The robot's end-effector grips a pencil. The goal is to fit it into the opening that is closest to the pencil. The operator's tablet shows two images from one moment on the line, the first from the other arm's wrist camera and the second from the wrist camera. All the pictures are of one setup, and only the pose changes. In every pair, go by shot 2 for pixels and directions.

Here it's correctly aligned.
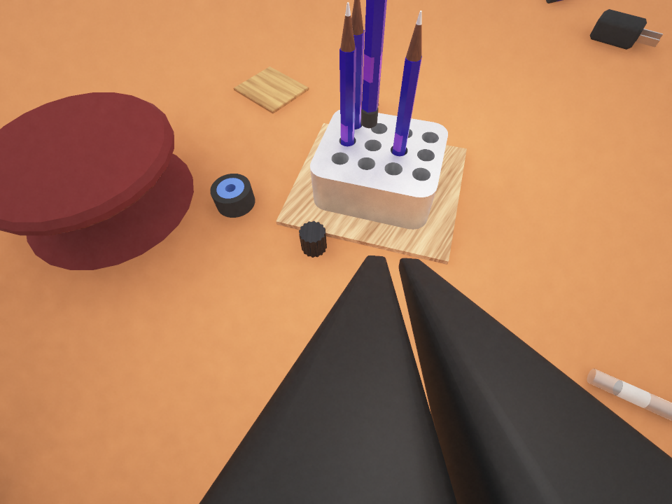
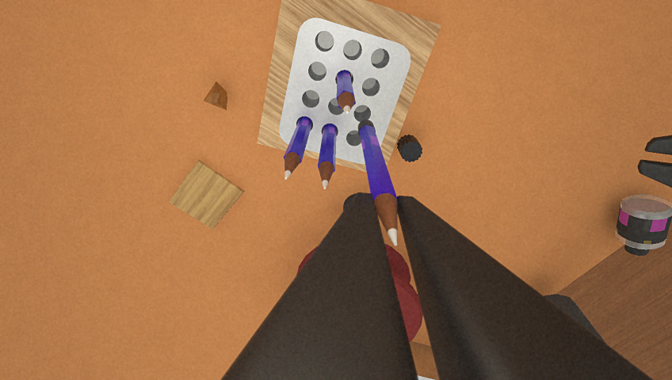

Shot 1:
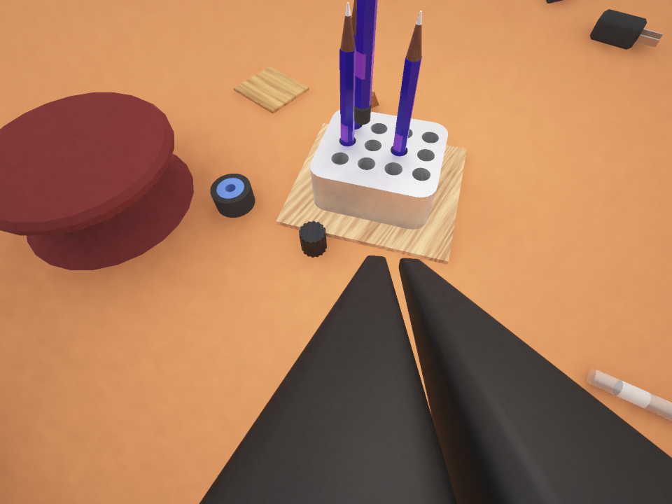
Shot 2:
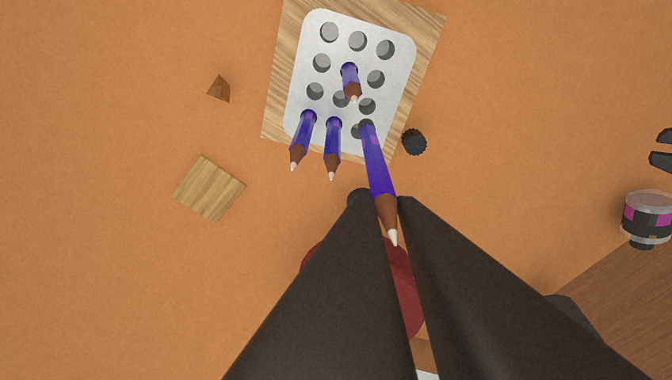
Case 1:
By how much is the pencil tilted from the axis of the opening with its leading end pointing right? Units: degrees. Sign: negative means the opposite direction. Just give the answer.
0
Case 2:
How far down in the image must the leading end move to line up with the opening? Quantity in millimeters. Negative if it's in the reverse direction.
-4
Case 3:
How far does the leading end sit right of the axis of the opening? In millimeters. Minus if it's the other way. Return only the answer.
-3
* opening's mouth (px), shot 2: [367, 106]
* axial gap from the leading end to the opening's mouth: 30 mm

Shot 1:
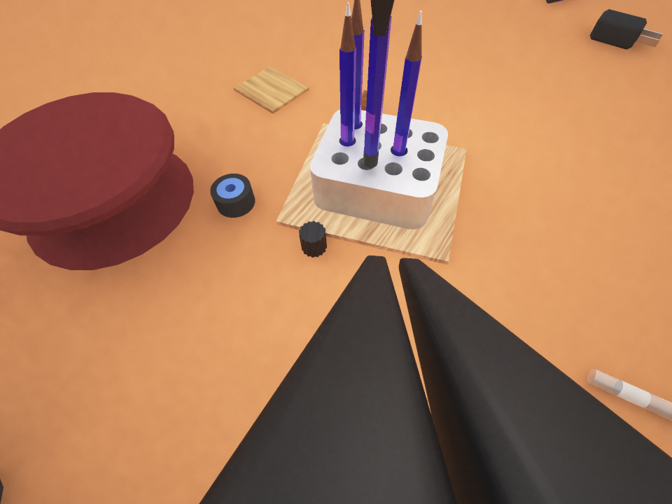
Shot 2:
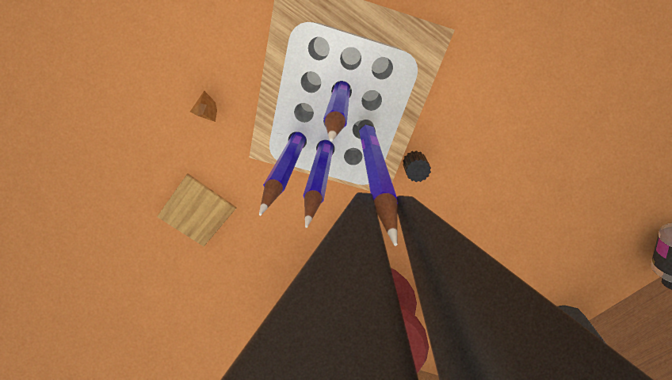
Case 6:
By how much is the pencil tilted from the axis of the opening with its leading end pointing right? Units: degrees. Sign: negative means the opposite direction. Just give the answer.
-3
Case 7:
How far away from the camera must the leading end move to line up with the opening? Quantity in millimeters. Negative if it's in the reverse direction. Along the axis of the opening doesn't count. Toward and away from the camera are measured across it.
+2
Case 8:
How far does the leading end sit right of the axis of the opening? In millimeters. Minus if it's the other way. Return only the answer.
+2
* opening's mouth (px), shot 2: [362, 129]
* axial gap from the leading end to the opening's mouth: 2 mm
